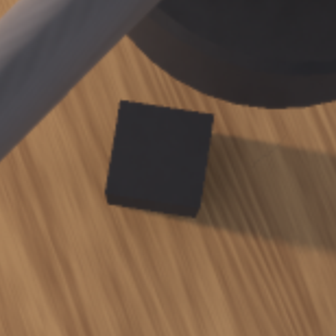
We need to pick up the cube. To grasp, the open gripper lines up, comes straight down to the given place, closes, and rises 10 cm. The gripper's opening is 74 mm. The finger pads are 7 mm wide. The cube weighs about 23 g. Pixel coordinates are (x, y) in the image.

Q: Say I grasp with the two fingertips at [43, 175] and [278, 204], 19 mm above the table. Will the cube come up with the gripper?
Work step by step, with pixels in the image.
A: Way in: clear.
The fingers overlap it by 10 mm from their tips.
Width at the pads: 28 mm
Once gripped, the pads press on it head-on.
Weight: about 23 g
Center of mass: [159, 161], 10 mm horizontally from the middle of where it's gripped
The pads can hold that.
Answer: Yes.
